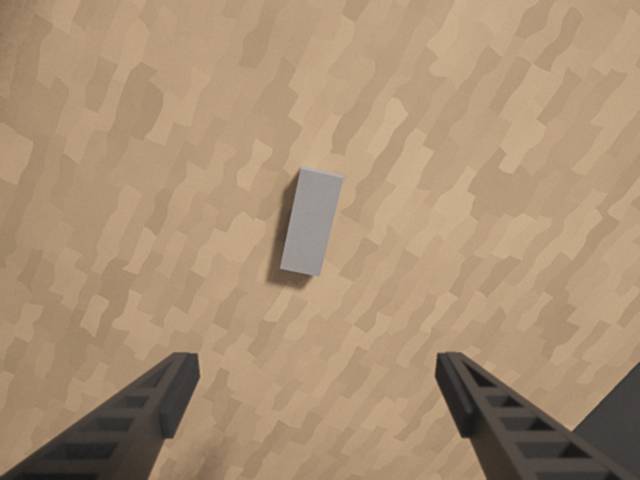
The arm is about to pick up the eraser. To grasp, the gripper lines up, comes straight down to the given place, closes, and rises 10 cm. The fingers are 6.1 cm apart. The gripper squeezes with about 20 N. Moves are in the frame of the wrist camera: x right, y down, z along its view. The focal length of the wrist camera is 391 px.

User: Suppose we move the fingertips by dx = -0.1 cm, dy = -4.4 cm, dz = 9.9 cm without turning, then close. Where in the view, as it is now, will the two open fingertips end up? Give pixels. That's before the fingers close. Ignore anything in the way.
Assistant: (256, 216) and (375, 216)

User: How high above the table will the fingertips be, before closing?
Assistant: 0.6 cm

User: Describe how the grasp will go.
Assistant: It's held firmly, and lifts cleanly.
